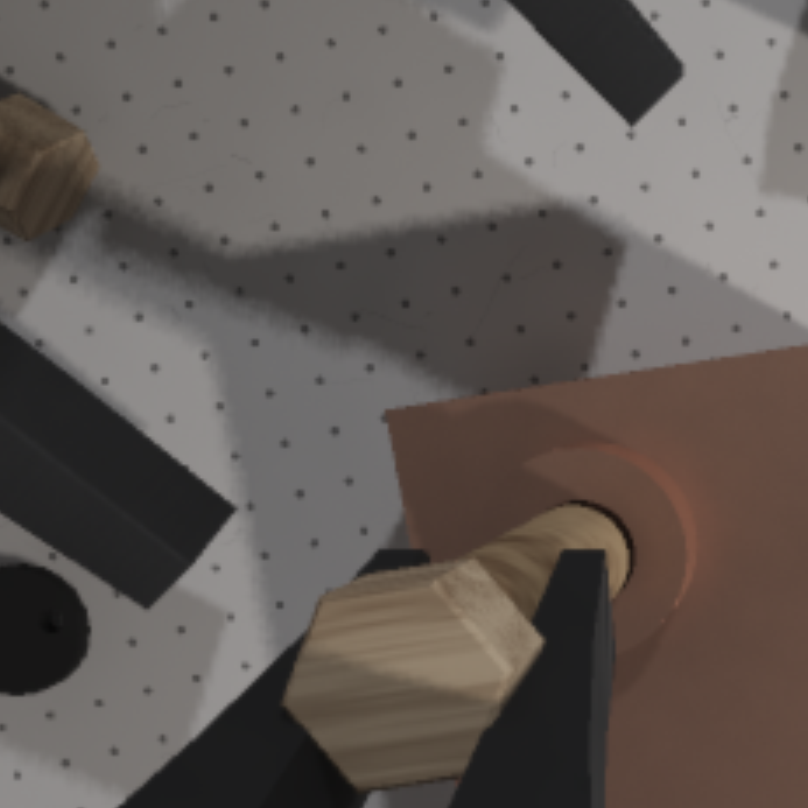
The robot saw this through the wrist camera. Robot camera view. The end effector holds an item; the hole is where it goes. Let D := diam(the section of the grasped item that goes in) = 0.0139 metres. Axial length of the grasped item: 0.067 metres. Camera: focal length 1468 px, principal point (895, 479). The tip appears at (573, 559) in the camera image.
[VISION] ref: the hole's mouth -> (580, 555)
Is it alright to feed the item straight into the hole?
Yes. It's lined up and straight, so push it straight in.
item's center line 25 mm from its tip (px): (523, 595)
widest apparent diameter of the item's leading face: 110 px
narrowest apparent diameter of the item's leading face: 106 px
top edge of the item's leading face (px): (572, 505)
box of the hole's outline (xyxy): [525, 500, 635, 609]
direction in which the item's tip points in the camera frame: [0.00, -0.10, 0.99]

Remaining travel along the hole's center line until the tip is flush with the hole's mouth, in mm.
Can't tell exactly when looking along the axis: about 0 to 7 mm. A look from the side would settle it.
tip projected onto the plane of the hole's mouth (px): (580, 554)
